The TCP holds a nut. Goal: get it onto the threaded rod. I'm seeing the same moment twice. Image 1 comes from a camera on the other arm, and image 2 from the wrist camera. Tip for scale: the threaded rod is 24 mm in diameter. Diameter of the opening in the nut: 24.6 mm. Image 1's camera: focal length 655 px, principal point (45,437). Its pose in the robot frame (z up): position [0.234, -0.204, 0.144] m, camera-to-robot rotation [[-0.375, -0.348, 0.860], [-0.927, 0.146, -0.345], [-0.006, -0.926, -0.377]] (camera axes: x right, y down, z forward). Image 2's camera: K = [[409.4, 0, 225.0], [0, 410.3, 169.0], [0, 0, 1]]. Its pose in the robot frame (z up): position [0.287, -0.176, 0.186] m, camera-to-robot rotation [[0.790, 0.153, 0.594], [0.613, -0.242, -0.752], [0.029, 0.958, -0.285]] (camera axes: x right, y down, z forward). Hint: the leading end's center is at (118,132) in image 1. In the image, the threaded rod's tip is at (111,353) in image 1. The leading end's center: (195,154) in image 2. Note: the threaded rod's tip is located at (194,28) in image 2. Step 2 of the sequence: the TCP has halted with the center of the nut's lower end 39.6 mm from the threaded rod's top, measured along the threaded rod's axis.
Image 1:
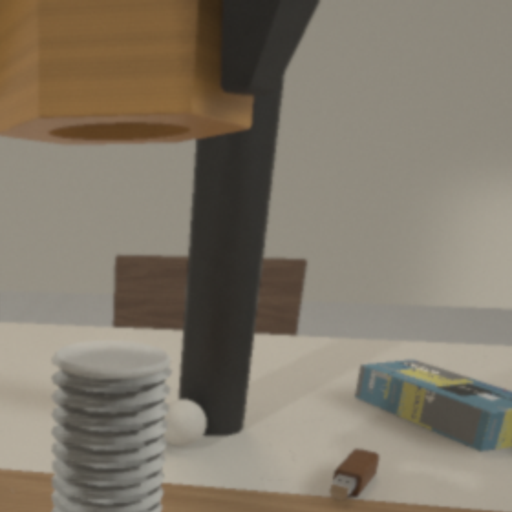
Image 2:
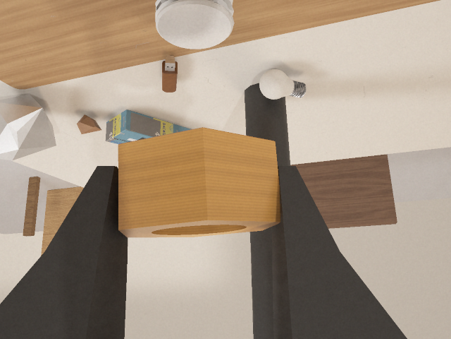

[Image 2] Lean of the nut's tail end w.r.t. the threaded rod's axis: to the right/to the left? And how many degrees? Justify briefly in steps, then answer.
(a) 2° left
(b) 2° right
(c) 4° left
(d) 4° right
Leading end at (195,154)
20 mm back along its center line: (199,228)
If it were straight, that would be at (196,228)
The difference has a component of 2.9 px to the right
At about 3.88 px/mm, that's 2.9 / 3.88 = 0.7 mm
Its tail end leans asin(0.7 / 20) = 2° that way, so its leading end points to the left
Answer: b

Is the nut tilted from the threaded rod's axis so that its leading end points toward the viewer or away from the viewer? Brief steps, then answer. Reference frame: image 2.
If it were straight, the nut would be seen about 71° from end-on
It's seen about 74° from end-on
Its tail end leans 74 - 71 = 3° away from the viewer, so its leading end points toward the viewer
Answer: Toward
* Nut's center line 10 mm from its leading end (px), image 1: (120,67)
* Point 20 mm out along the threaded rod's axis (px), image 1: (115,248)
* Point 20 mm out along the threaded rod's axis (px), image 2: (195,89)
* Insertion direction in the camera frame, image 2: [-0.03, -0.96, 0.28]
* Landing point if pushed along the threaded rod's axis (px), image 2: (194,28)
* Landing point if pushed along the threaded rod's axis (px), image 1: (111,353)

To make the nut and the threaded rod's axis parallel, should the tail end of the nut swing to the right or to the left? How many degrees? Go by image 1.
0°
